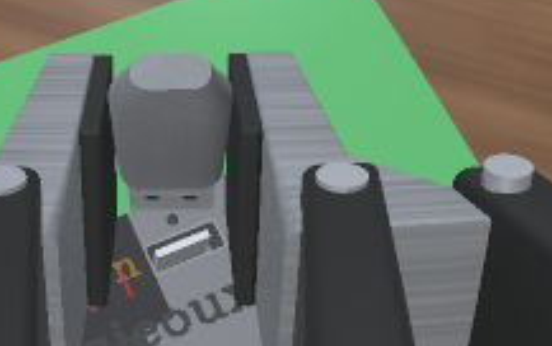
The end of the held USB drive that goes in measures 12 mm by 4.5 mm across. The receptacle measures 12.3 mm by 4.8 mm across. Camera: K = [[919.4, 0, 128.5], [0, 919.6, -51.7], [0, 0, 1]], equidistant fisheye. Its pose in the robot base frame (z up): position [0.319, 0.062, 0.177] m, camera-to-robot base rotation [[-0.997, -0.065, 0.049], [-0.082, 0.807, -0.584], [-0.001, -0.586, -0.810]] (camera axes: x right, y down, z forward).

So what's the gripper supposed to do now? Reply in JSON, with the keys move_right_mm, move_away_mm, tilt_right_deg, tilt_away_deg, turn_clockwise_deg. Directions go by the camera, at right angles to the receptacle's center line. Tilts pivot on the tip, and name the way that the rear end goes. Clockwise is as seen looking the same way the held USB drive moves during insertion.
{"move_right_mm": 3.3, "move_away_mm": -1.4, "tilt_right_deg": 2, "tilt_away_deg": 1, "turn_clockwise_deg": -24}
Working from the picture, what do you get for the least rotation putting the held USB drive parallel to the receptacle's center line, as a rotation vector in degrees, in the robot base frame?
[1, -2, 0]
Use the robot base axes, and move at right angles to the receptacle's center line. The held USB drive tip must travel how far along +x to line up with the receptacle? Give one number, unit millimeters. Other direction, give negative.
-3.2
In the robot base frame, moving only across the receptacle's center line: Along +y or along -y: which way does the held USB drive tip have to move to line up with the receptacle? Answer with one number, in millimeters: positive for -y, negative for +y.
-1.6
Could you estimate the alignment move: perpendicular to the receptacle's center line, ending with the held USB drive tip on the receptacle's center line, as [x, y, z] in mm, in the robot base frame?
[-3.2, 1.6, 0.0]
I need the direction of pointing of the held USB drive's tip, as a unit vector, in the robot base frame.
[-0.04, -0.02, -1.00]
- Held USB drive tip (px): x=171, y=196
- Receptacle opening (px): x=185, y=246
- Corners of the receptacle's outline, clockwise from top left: x=145, y=248, x=212, y=220, x=224, y=245, x=156, y=273
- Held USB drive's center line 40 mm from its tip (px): x=170, y=73
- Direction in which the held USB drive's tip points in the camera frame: [0.04, 0.57, 0.82]
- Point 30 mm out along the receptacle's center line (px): x=196, y=181
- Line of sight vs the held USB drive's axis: 20 deg
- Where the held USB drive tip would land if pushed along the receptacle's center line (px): x=166, y=236
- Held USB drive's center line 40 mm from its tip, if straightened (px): x=185, y=68
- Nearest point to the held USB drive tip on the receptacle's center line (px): x=192, y=208
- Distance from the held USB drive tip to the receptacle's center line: 3.6 mm
